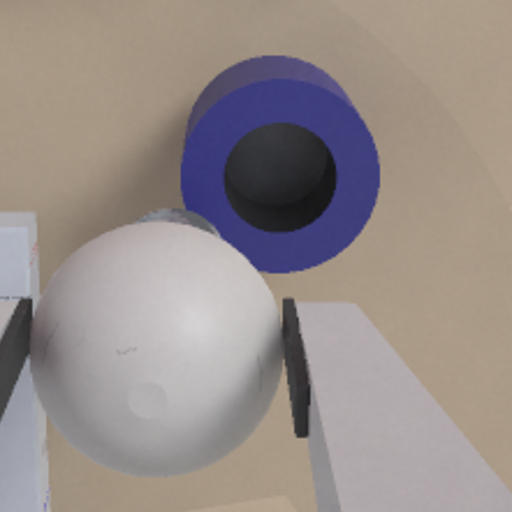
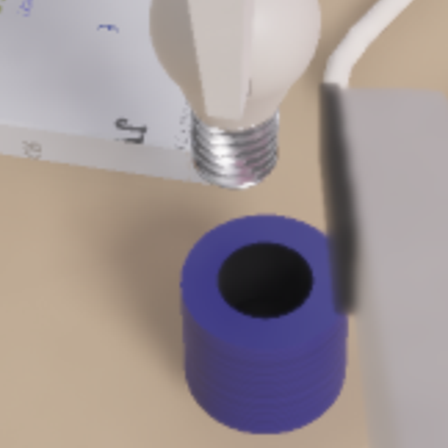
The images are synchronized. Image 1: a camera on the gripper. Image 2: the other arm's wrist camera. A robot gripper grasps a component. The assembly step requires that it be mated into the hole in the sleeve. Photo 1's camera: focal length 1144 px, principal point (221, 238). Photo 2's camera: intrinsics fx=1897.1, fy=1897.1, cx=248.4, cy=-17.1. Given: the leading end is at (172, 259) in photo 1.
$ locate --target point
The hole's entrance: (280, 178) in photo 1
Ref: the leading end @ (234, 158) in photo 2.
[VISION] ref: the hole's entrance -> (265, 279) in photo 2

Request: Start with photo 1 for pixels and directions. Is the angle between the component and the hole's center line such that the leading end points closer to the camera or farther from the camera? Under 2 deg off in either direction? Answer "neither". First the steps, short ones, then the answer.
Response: If it were straight, the component would be seen about 18° from end-on
It's seen about 18° from end-on
Its tail end leans 18 - 18 = 0°
Answer: neither
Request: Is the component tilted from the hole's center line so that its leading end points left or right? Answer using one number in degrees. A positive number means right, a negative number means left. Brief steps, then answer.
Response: Leading end at (172, 259)
30 mm back along its center line: (157, 349)
If it were straight, that would be at (161, 352)
The difference has a component of 4.0 px left
At about 10.1 px/mm, that's 4.0 / 10.1 = 0.4 mm
Its tail end leans asin(0.4 / 30) = 1° that way, so its leading end points right
Answer: 1
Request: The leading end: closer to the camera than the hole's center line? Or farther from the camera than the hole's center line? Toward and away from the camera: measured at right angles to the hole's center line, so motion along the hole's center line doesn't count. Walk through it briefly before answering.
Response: Photo 1: leading end at (172, 259), hole at (280, 178)
Photo 2: leading end at (234, 158), hole at (265, 279)
Let g be the gap along the axis, d the offset away from photo 1's camera, and s the offset to the right in photo 1
s ≈ -14.0 mm
In photo 1 it looks 7.0 mm out along the axis: 0.24 g + 0.95 d + 0.18 s = 7.0
In photo 2 it looks 18.8 mm out along the axis: 0.62 g + 0.13 d - 0.77 s = 18.8
Solving: g = 11.4 mm, d = 7.1 mm
Answer: farther
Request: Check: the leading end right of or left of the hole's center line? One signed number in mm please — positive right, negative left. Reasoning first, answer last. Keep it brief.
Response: Leading end at (172, 259), hole at (280, 178)
Gap along the axis ≈ 11.4 mm
Pushed straight in, it lands at (176, 233)
Its miss has a component of 105.4 px left
Scale that way ≈ 7.53 px/mm
Offset = 105.4 / 7.53 = 14.0 mm
Answer: -14.0
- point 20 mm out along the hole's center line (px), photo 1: (289, 220)
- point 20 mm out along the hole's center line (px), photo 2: (265, 195)
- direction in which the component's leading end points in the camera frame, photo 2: [-0.01, 0.74, 0.67]
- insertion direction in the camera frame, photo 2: [0.01, 0.73, 0.68]
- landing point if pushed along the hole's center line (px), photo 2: (235, 205)
